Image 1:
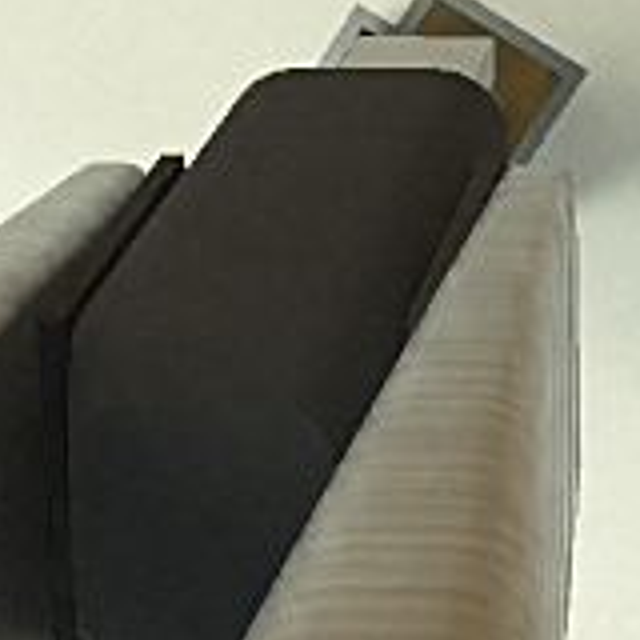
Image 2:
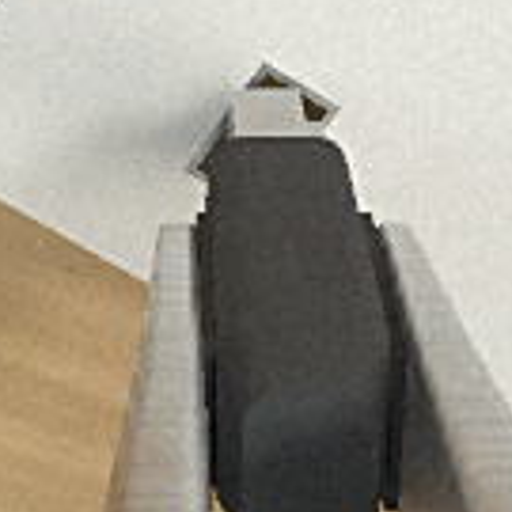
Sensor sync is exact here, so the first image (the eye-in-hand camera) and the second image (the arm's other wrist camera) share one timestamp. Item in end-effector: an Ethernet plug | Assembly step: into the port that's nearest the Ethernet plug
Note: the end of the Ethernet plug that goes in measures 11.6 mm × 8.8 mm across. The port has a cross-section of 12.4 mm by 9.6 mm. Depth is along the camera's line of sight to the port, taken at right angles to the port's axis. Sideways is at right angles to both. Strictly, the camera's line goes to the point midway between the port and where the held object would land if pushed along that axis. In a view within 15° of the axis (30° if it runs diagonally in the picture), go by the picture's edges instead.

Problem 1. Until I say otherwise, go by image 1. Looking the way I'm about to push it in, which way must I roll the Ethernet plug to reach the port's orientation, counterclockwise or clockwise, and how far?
Clockwise, 33°.

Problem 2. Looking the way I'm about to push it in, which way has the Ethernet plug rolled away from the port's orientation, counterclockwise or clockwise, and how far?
Counterclockwise, 33°.

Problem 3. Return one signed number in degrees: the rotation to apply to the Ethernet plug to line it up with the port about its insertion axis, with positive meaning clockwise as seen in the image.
33
